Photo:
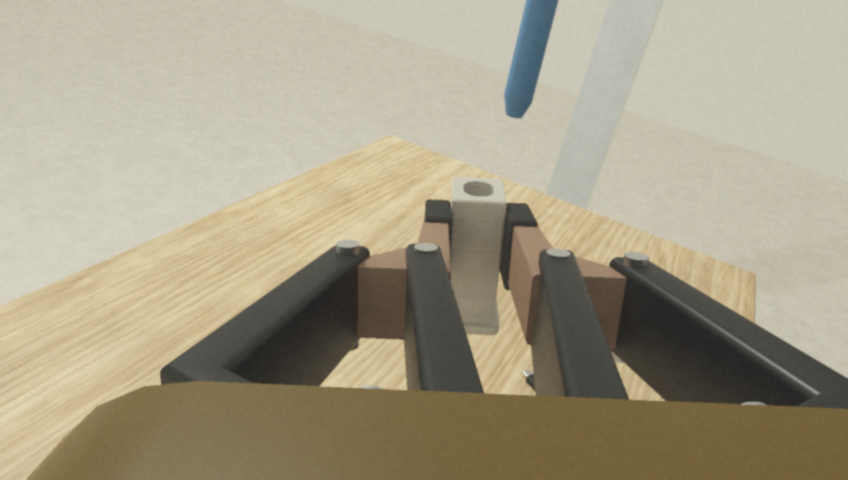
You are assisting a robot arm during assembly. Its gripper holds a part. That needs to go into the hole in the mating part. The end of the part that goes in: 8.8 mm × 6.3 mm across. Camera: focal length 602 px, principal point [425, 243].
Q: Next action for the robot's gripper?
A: Tilt the part's back end 8° left, pivoting on its leading end. Twist it 5° clockwise, as seen from its back end. Shift the part 7 mm left. Then guide it straight in.

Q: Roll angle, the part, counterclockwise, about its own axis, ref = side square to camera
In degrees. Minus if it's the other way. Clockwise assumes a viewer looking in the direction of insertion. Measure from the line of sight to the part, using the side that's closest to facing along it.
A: +14

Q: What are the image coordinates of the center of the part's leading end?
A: [513, 115]

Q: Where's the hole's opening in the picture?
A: [478, 188]

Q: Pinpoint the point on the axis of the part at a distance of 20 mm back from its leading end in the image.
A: [535, 28]

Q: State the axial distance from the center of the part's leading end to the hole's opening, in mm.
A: 19 mm

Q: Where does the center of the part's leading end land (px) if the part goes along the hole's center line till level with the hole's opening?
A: [505, 190]
